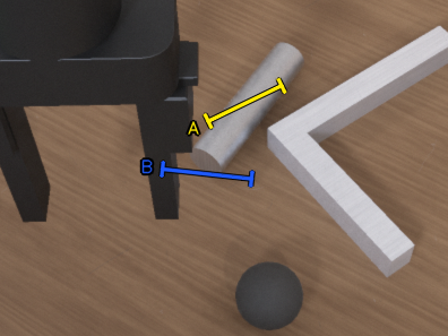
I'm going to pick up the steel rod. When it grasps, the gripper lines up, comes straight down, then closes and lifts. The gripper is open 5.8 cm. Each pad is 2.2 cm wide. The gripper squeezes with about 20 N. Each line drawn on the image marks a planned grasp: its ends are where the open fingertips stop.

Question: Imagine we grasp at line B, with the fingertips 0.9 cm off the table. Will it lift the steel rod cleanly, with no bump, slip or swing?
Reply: No
